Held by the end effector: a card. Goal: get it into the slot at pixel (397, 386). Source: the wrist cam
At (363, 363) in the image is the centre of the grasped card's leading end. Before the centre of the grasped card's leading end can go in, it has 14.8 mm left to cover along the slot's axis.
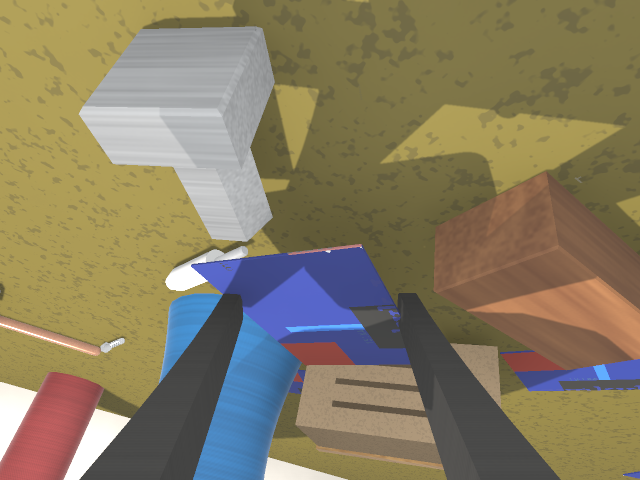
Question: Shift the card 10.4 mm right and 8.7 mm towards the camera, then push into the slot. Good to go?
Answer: No. Swing the card's back end 8° right and 2° towards the camera, pivoting on its tip. Twist it 2° clockwise, as seen from its back end. Then make that move, and push it straight in.
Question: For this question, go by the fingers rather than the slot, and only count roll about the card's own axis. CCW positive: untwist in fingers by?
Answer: +8°
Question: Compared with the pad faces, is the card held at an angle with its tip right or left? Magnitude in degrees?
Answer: 22° right
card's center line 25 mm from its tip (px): (343, 341)
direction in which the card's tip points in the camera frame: [0.38, 0.56, 0.74]
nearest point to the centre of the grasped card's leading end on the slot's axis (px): (393, 374)
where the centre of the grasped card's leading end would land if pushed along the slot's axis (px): (368, 375)
